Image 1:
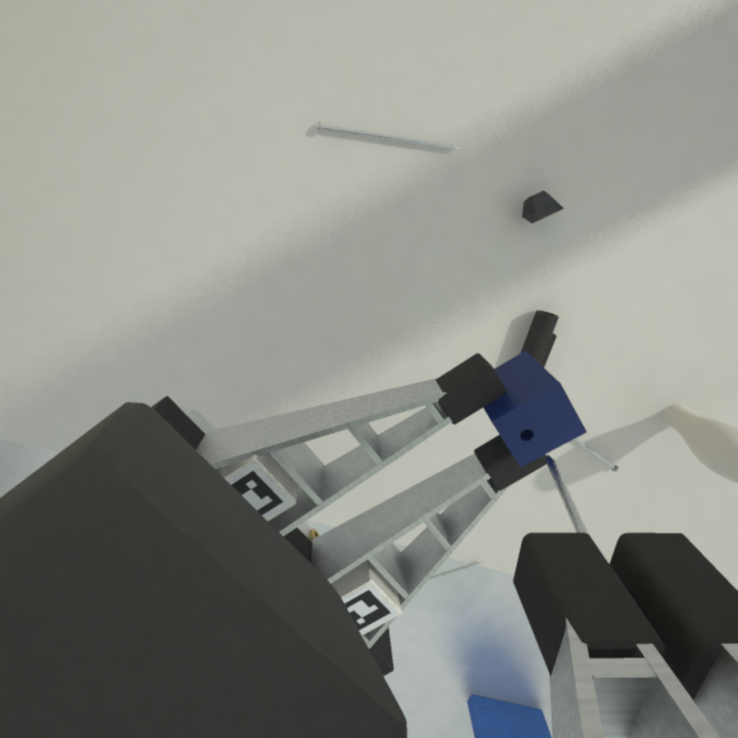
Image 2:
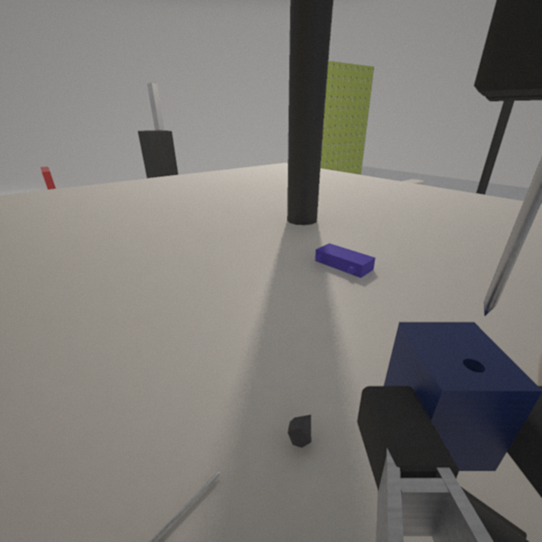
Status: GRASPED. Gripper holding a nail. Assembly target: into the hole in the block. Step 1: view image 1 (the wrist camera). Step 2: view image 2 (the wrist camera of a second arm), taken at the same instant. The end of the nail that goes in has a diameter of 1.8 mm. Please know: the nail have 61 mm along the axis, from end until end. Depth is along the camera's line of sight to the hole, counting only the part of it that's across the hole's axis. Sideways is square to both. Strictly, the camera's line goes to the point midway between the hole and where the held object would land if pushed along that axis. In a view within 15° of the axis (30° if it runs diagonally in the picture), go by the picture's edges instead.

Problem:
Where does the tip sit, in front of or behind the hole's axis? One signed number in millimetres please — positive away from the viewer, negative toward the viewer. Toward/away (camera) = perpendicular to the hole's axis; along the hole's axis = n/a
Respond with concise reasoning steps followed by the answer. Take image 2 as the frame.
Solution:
Image 2: tip at x=484, y=315, hole at x=473, y=365
Image 1: tip at x=547, y=454, hole at x=526, y=435
Let g be the gap along the axis, d the offset away from image 2's camera, and s the offset to the right in image 2
s ≈ -1.2 mm
In image 2 it looks 8.4 mm out along the axis: 0.81 g + 0.59 d + 0.01 s = 8.4
In image 1 it looks 1.2 mm across the axis (right is positive): 0.71 d - 0.7 s = 1.2
Solving: g = 10.0 mm, d = 0.5 mm
Answer: 0.5
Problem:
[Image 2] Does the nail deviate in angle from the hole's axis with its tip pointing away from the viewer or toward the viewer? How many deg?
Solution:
10° away
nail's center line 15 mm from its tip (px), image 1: x=567, y=499
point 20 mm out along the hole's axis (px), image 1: x=563, y=488
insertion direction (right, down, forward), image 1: [-0.02, -0.39, 0.92]
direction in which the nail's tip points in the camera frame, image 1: [0.15, -0.37, 0.92]
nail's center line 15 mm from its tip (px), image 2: x=517, y=236
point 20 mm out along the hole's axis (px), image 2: x=515, y=265
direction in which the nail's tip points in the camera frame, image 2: [0.11, 0.81, 0.57]
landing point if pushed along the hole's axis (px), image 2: x=466, y=360
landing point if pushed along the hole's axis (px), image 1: x=530, y=431
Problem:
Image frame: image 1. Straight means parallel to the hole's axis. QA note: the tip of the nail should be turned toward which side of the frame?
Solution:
Left
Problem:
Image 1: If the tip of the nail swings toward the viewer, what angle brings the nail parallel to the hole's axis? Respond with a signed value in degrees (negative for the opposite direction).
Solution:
7
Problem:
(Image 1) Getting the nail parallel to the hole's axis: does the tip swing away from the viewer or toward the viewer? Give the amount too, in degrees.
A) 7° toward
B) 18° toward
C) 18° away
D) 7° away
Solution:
A
